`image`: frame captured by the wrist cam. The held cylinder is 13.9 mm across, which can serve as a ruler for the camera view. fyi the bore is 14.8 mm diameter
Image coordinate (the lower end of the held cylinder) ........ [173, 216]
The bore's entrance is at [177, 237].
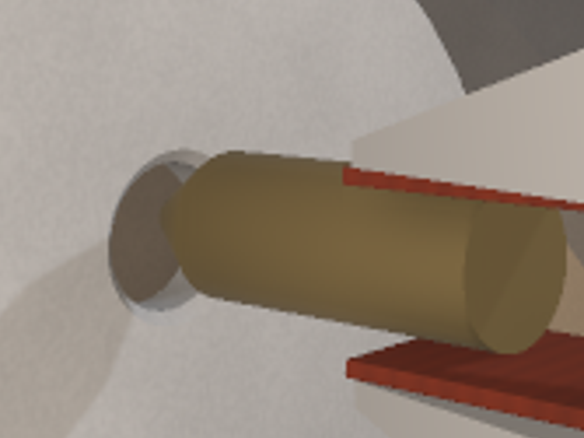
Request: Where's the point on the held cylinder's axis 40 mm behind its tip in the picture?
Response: [491, 262]
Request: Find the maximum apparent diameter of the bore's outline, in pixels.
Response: 152 px
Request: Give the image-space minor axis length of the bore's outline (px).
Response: 111 px
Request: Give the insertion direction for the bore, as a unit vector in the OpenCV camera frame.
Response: [-0.76, 0.04, 0.64]
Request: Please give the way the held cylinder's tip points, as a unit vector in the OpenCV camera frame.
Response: [-0.76, 0.04, 0.64]
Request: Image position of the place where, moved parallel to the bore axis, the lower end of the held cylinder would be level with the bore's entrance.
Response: [164, 214]
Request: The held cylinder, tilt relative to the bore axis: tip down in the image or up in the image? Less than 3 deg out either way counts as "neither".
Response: neither
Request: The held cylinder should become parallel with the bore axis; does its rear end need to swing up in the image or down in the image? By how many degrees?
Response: 0.0 deg
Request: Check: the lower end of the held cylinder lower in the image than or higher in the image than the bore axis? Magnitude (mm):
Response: Higher, 2.0 mm
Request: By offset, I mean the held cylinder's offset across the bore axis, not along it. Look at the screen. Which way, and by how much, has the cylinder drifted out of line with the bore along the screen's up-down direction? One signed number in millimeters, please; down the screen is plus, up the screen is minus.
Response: -2.0 mm
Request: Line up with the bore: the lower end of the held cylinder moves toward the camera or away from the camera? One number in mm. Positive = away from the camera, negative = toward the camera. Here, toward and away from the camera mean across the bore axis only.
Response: 2.2
